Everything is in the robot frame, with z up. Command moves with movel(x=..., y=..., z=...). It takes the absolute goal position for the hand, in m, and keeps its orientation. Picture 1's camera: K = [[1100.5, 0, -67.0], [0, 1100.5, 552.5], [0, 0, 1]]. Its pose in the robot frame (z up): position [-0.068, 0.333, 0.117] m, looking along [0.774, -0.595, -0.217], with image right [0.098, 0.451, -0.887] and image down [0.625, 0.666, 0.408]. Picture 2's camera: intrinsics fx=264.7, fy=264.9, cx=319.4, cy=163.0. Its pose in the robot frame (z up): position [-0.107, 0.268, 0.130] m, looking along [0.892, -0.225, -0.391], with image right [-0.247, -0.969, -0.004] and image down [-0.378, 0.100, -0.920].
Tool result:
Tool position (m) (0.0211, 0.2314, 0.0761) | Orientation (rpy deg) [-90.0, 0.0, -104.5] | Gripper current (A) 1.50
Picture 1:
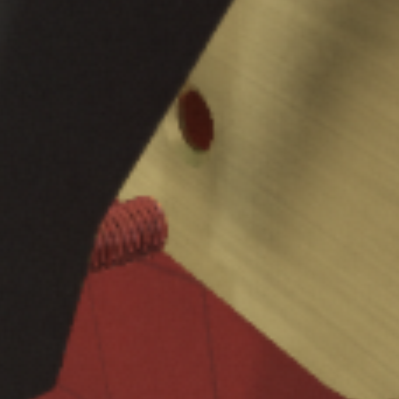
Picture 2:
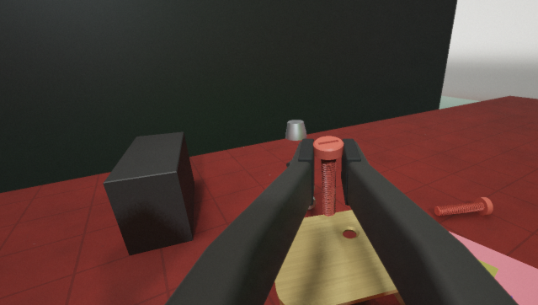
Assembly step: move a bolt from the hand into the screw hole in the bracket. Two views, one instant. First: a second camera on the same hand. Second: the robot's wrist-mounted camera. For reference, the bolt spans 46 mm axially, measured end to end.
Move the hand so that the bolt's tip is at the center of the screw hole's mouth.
movel(x=0.0173, y=0.2194, z=0.0620)
